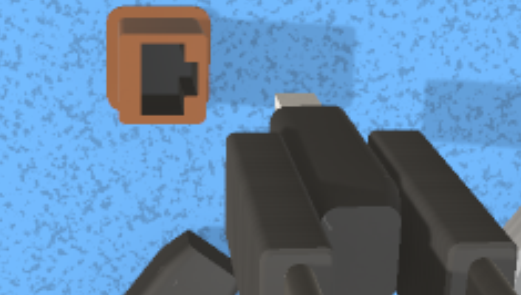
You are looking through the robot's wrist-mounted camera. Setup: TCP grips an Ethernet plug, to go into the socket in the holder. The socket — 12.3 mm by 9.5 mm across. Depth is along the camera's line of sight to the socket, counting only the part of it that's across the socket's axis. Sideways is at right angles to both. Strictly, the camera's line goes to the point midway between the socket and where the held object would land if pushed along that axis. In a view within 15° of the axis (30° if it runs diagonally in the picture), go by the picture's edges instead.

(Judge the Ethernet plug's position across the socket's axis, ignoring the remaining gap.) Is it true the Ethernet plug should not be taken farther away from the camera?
Yes
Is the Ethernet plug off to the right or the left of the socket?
It's off to the right.
